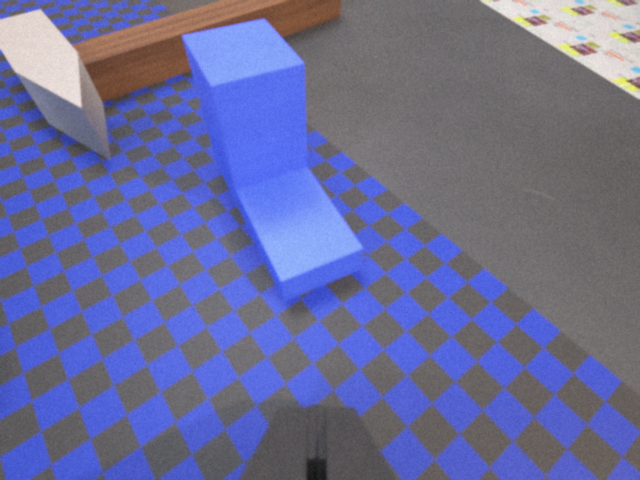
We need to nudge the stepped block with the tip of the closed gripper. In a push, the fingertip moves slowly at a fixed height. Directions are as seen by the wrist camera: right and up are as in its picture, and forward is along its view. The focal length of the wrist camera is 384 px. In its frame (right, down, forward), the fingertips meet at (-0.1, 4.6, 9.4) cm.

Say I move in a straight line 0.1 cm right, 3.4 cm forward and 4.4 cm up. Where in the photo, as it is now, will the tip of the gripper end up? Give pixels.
(321, 246)

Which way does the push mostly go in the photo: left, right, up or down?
up

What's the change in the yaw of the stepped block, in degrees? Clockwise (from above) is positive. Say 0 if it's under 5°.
-6
